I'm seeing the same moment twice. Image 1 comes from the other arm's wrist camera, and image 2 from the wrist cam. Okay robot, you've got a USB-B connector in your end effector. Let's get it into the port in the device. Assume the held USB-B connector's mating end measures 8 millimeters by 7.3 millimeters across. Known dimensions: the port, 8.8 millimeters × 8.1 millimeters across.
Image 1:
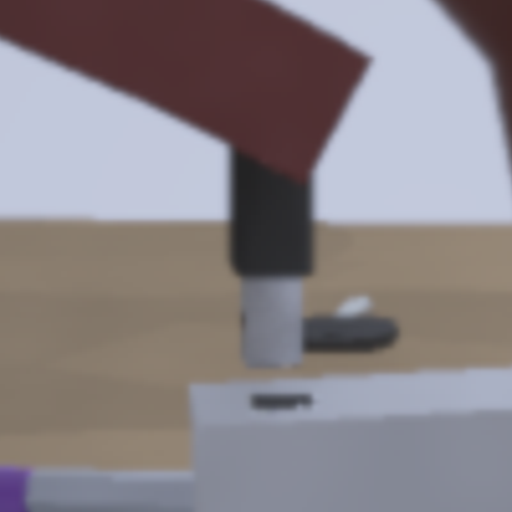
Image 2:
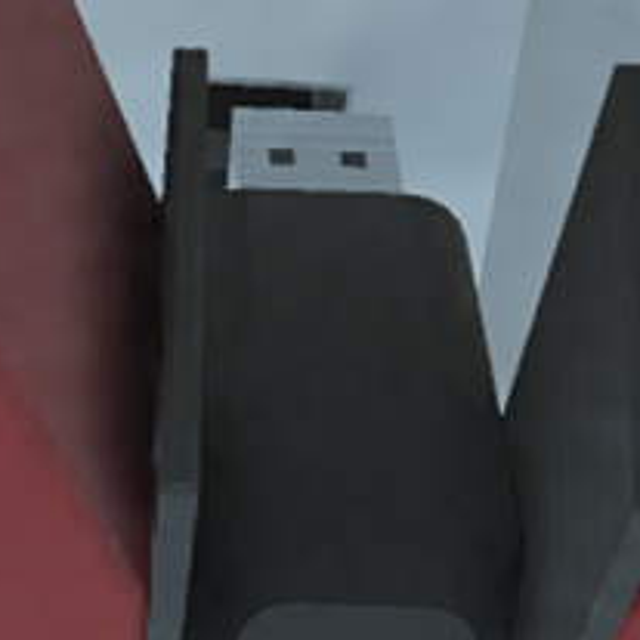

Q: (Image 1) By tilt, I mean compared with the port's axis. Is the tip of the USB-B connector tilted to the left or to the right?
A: The tip is tilted to the left.

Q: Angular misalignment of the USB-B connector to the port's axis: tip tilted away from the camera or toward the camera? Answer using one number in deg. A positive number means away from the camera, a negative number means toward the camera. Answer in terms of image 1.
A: 0

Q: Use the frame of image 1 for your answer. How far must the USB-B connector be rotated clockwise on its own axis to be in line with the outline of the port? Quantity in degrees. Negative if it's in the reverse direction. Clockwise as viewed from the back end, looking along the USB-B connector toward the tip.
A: 2

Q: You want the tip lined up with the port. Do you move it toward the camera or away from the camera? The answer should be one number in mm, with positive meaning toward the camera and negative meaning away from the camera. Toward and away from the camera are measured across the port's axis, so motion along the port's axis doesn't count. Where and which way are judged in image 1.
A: 2

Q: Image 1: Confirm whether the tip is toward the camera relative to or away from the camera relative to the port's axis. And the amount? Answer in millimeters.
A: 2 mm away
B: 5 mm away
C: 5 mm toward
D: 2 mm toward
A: A

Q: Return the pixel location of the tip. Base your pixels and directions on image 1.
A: (271, 361)

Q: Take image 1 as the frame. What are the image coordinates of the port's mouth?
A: (283, 401)

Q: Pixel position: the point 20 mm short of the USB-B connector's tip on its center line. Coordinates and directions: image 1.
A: (271, 208)

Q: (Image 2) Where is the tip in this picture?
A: (305, 176)

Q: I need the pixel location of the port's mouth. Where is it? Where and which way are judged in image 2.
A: (255, 159)

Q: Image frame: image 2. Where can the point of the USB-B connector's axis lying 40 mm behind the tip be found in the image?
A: (348, 621)

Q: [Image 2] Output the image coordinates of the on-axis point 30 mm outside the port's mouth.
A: (275, 432)

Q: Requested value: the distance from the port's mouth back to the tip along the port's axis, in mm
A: 5 mm

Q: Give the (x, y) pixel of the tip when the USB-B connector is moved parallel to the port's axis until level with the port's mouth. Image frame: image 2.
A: (301, 139)

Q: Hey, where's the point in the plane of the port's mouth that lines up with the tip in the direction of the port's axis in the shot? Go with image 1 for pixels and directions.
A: (272, 398)
